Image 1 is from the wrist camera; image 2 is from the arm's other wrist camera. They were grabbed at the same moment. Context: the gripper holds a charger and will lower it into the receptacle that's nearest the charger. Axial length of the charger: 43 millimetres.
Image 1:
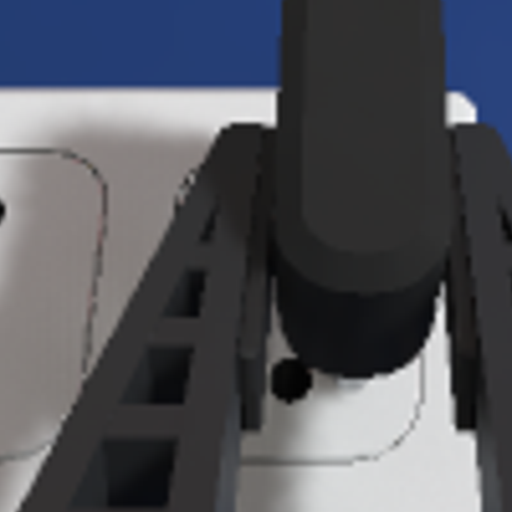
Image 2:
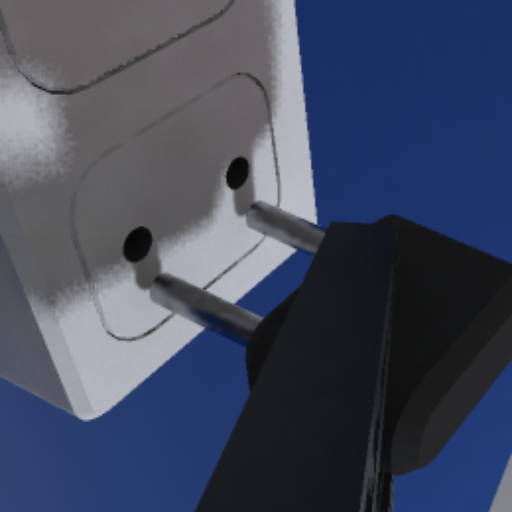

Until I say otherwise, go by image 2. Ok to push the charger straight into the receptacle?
Not yet. Shift the charger 4.1 mm up in the image and 5.1 mm towards the camera. Then slide it straight in.

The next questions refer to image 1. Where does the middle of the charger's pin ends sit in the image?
(351, 286)

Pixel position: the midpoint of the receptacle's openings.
(292, 293)

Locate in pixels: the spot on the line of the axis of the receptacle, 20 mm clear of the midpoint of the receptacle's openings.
(285, 216)

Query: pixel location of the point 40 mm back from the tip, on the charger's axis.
(362, 109)

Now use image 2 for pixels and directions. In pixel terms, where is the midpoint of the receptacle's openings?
(190, 207)

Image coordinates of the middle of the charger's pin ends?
(208, 248)

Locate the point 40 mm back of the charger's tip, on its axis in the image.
(457, 363)

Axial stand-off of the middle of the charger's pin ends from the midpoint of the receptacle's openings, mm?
1.4 mm

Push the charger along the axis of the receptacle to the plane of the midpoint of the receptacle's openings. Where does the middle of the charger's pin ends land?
(200, 244)

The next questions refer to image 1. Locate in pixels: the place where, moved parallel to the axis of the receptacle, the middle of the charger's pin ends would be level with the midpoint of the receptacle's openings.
(351, 291)

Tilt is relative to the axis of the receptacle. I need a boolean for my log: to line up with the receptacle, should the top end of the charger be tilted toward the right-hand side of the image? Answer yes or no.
no

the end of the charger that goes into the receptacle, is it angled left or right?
left

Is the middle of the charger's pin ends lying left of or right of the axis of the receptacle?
Right

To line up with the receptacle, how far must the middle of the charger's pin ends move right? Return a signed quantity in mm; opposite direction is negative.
-6.6
